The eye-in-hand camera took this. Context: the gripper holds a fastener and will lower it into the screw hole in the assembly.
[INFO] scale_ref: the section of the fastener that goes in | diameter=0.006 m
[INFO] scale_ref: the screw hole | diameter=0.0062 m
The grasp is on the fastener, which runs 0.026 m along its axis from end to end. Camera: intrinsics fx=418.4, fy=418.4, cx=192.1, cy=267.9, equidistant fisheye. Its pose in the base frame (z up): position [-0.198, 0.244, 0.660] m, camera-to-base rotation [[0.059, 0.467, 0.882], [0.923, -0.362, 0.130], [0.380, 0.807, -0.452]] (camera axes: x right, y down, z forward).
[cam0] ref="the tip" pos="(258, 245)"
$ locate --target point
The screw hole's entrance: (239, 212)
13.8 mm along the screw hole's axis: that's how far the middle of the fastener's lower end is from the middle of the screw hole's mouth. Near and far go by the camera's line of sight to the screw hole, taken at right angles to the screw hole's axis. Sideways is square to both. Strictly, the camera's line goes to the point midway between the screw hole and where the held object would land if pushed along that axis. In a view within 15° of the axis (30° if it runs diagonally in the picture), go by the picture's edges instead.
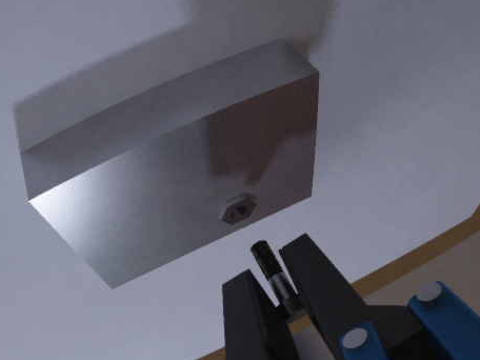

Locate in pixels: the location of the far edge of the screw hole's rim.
(241, 216)
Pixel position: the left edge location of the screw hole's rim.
(230, 216)
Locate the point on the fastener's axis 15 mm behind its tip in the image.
(280, 285)
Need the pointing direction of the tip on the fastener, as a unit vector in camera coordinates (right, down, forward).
[-0.38, -0.81, 0.45]
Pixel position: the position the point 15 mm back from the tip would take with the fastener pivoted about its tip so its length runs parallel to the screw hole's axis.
(280, 285)
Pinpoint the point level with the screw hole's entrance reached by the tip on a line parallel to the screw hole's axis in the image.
(238, 212)
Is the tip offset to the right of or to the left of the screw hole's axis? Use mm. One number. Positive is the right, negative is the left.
0
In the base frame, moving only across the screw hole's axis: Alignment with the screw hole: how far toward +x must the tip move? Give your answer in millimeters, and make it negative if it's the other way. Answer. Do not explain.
0
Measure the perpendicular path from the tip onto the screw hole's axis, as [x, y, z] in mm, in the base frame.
[0.0, 0.1, 0.0]
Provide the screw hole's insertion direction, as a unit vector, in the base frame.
[0.00, 0.00, -1.00]
